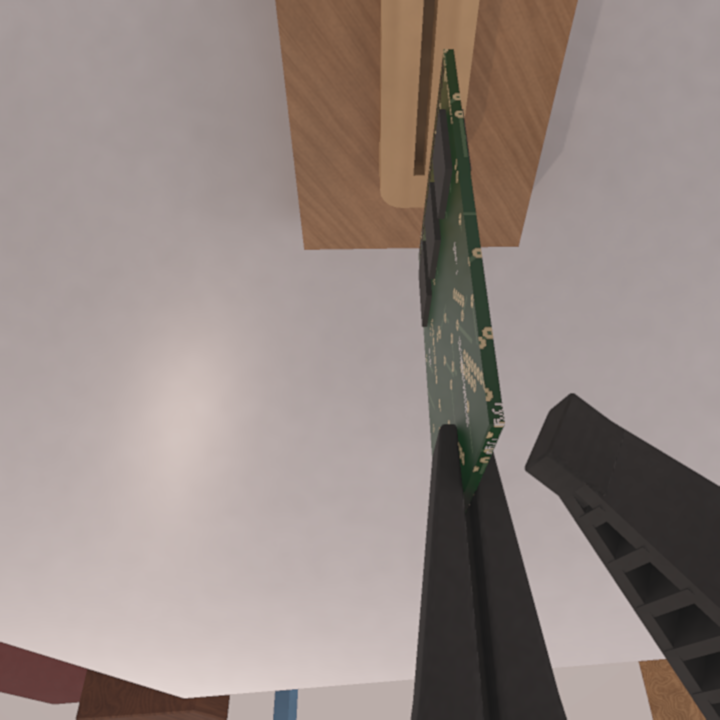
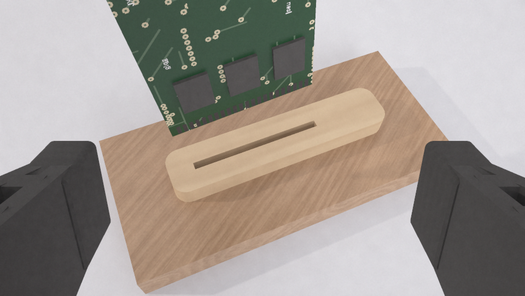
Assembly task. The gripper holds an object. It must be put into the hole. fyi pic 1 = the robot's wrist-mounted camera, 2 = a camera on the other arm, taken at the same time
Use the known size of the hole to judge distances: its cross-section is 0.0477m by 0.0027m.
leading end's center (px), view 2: [243, 108]
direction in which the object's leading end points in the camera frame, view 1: [0.00, -0.85, 0.53]
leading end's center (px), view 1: [433, 169]
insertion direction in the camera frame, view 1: [0.00, -0.79, 0.61]
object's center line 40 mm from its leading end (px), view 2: [224, 8]
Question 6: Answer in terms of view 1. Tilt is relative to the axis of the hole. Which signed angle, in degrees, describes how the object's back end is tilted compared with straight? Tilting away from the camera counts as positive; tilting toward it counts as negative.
+5°
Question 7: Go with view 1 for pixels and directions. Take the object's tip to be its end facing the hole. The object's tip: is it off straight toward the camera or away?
Toward, by 5°.
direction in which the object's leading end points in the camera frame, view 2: [0.07, 0.50, 0.86]
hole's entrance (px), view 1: [425, 75]
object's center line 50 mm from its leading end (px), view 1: [455, 414]
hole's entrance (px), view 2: [256, 143]
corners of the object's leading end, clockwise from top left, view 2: [172, 132], [308, 81], [310, 85], [174, 136]
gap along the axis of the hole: 23.8 mm
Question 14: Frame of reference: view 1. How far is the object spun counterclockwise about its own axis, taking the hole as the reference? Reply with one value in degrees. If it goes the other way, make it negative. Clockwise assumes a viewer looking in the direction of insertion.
-1
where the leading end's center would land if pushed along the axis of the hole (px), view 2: [244, 148]
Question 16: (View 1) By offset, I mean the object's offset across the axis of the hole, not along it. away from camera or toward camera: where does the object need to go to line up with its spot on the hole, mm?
toward camera, 4.8 mm
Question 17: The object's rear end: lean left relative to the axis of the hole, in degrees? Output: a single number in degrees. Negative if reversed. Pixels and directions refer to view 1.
1
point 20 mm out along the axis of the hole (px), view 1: [433, 133]
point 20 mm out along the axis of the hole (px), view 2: [257, 110]
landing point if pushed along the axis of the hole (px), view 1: [424, 98]
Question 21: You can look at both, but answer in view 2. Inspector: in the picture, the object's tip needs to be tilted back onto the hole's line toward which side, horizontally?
Left
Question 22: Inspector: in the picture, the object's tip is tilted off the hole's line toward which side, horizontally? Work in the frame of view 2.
Right
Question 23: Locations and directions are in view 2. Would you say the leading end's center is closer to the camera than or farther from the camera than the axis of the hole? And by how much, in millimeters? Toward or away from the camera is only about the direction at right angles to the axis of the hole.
closer, 1.9 mm
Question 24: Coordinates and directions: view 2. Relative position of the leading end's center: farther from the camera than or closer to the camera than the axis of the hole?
closer
